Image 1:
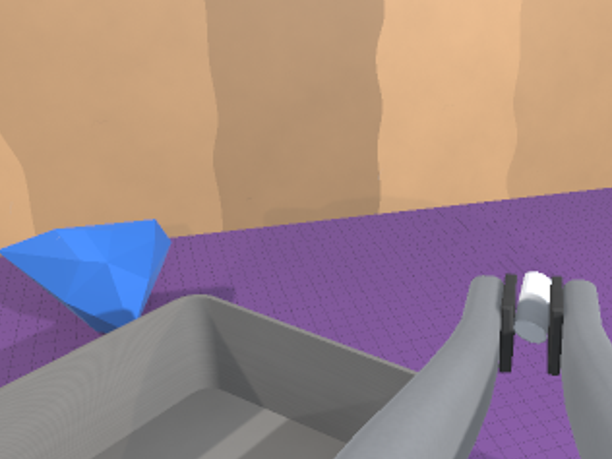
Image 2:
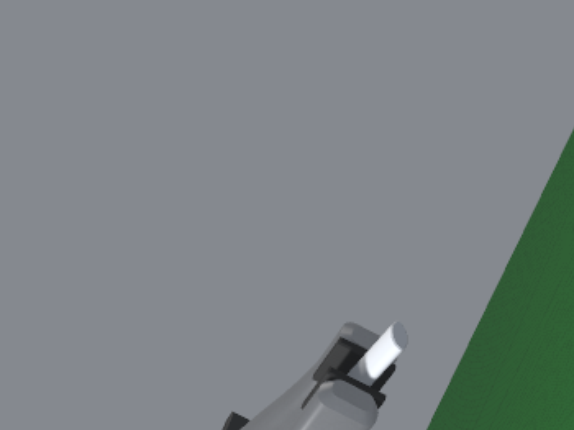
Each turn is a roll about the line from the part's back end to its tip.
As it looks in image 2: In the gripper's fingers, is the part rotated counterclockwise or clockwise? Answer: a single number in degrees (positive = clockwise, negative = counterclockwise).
-23.7

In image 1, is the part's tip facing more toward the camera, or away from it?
Away
